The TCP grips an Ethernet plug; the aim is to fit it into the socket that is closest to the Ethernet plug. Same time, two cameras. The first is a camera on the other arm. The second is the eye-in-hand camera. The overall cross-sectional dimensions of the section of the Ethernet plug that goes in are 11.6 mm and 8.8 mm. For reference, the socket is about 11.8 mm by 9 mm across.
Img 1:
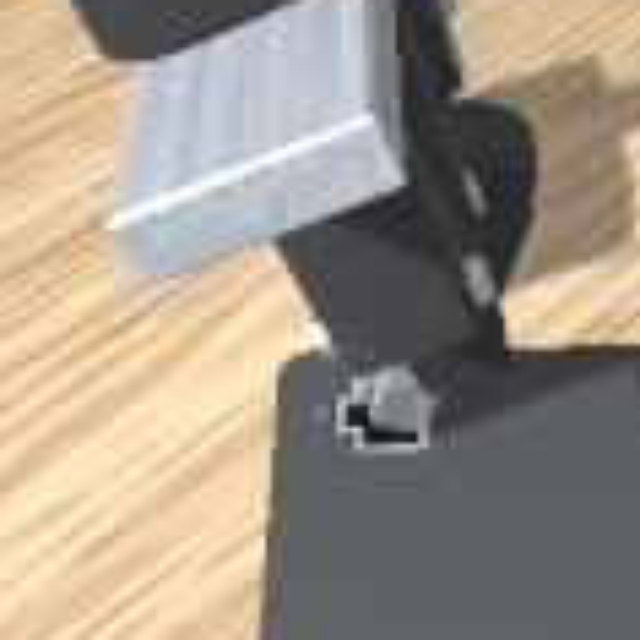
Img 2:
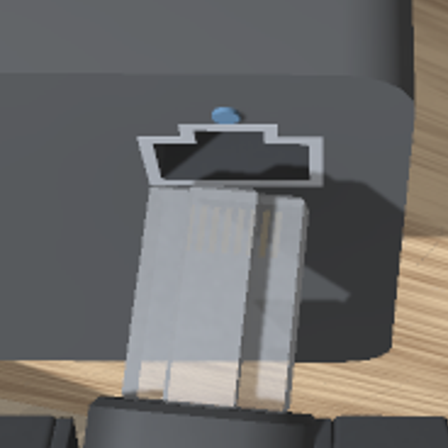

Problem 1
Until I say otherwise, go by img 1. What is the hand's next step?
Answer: Swing the Ethernet plug's tail end 15.5° to the left and 4.6° further from the camera, pivoting on its tip. Shift the Ethernet plug 0.7 mm to the left. Then guide it straight in.
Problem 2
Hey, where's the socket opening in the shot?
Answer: (390, 414)
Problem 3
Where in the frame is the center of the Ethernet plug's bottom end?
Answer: (396, 398)
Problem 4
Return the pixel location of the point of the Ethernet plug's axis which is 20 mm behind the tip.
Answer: (443, 271)
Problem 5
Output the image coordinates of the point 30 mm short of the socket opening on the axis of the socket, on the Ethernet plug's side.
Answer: (389, 200)
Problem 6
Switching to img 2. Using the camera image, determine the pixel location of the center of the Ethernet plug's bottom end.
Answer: (231, 196)
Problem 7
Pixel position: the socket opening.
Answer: (233, 162)
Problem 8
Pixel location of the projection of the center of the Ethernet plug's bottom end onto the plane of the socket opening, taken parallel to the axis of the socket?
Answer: (233, 165)
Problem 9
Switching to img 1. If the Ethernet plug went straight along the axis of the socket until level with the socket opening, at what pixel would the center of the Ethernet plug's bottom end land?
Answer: (396, 414)
